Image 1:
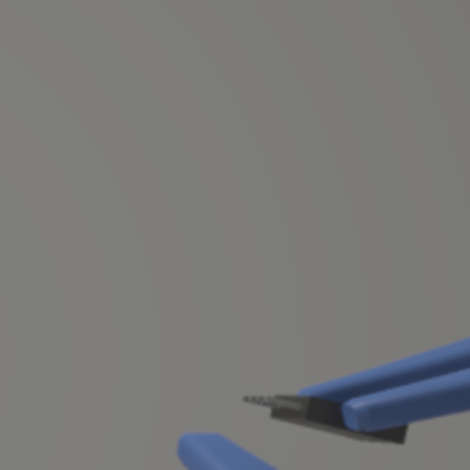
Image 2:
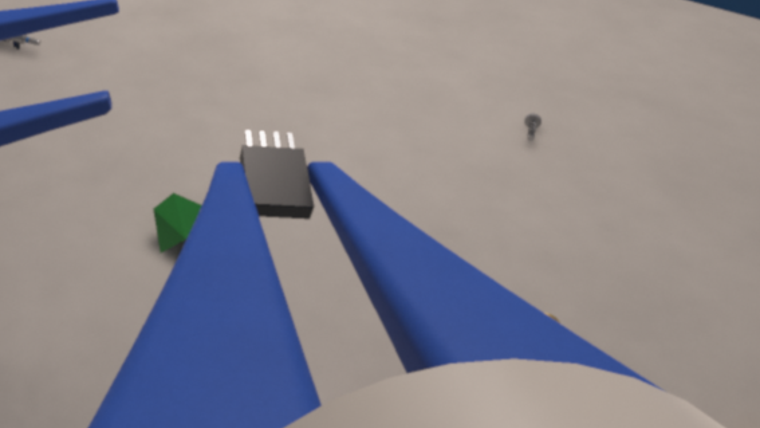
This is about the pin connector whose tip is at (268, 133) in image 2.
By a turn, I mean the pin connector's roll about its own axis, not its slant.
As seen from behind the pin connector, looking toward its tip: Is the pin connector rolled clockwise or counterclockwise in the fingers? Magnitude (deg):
4.8 deg clockwise
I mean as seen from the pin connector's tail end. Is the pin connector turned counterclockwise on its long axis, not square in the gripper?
No
